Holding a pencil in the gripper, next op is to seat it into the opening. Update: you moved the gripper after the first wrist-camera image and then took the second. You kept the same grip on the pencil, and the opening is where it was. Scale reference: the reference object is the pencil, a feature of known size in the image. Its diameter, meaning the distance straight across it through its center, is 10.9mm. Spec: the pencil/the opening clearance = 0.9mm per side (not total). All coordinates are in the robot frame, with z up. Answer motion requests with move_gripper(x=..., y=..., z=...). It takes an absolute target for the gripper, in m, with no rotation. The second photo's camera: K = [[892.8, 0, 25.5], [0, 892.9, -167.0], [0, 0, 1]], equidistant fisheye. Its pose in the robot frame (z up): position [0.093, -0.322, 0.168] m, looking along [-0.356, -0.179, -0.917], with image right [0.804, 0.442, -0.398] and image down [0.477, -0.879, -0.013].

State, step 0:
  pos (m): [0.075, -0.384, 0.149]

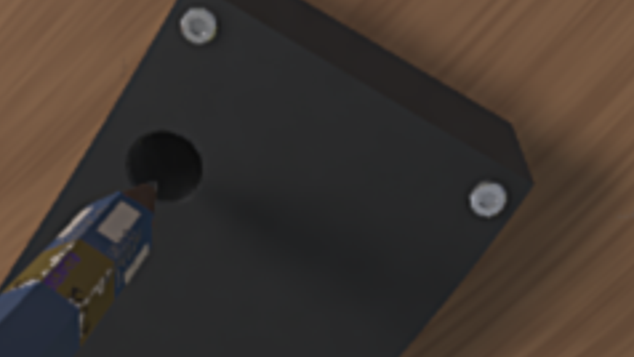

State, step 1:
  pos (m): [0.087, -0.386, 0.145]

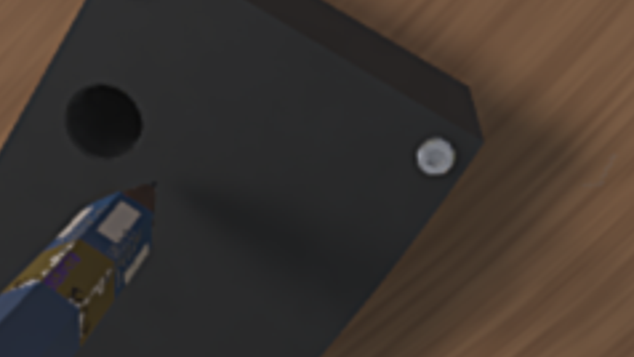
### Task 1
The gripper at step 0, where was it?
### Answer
[0.075, -0.384, 0.149]
